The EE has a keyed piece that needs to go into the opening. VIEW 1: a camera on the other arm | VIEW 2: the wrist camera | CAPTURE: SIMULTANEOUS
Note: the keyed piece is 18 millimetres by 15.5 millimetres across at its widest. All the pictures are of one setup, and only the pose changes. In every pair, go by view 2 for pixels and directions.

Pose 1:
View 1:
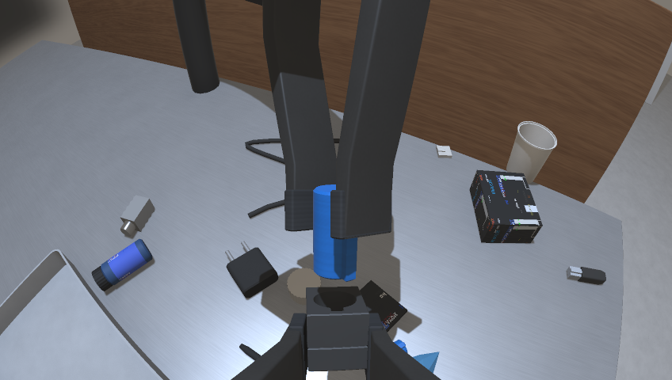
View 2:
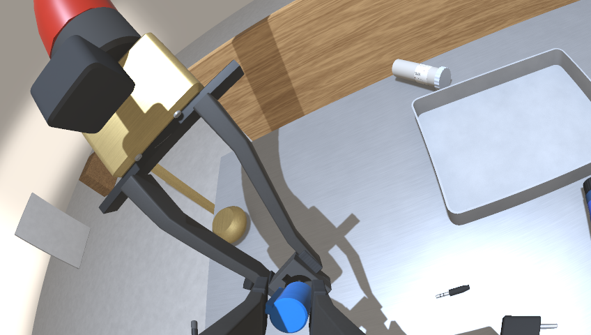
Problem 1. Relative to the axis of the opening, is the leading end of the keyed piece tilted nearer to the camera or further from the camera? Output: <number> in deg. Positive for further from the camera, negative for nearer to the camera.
+3.4

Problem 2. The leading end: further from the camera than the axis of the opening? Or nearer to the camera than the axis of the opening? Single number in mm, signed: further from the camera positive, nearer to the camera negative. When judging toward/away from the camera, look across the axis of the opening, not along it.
-0.1

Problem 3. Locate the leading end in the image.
(298, 296)

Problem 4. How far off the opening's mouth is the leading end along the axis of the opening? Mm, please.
11.0 mm

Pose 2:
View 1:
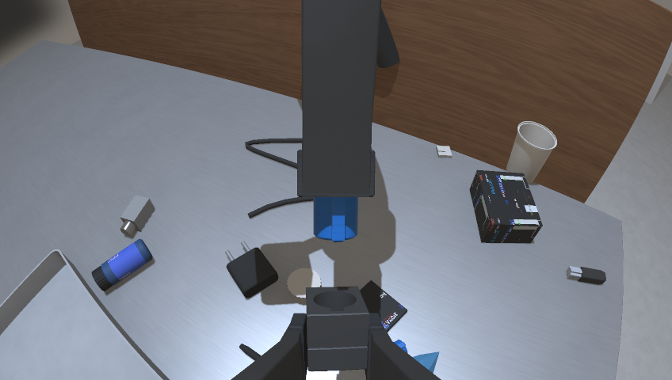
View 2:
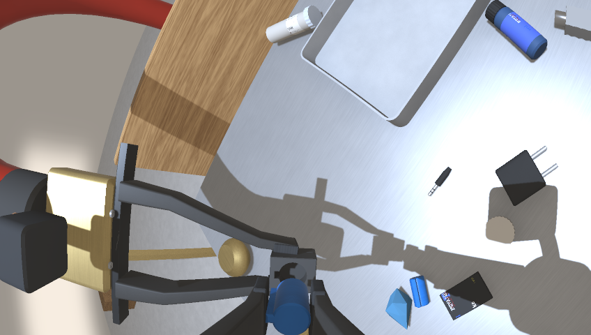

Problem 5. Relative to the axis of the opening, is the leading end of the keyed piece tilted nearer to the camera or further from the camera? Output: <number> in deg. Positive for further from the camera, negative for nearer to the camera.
0.0

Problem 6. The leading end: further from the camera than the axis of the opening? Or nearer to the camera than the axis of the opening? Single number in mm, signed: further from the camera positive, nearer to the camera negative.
0.0

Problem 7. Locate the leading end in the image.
(292, 292)

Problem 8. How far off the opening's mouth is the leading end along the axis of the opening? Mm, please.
24.1 mm

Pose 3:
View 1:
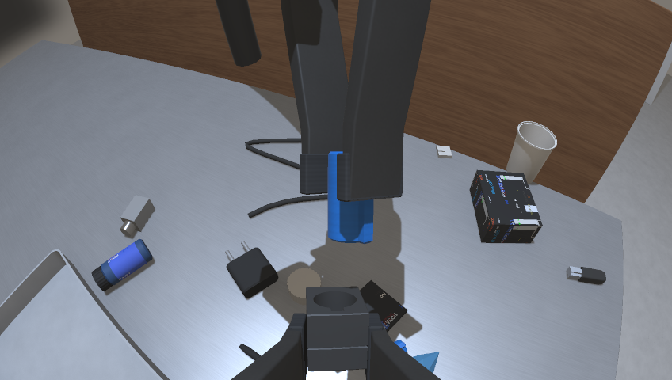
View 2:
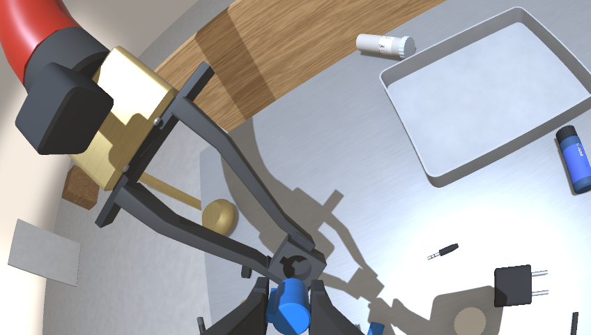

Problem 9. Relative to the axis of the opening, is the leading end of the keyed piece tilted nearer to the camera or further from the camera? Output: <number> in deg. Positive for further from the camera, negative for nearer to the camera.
+0.3

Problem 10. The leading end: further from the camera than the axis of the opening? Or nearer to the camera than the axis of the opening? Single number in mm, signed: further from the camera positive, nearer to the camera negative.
+4.4

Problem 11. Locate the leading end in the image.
(292, 292)

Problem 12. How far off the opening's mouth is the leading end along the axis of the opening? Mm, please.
23.2 mm

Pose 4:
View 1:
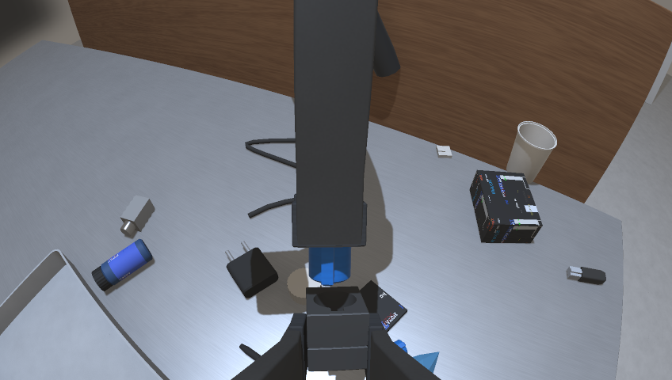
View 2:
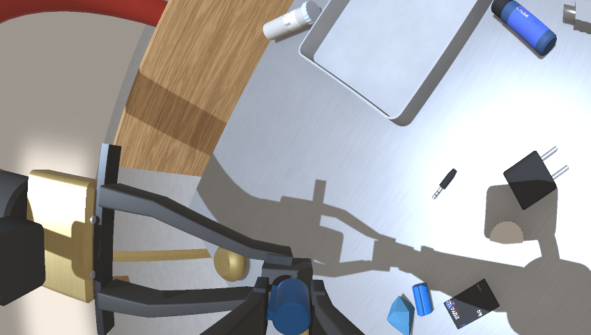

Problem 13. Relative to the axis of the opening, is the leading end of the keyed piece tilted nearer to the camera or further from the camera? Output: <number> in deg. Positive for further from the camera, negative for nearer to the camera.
0.0

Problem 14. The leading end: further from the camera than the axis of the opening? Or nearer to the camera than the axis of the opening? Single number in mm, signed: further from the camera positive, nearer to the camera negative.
-1.7

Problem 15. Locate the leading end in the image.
(292, 292)

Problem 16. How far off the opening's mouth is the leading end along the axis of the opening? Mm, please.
7.7 mm
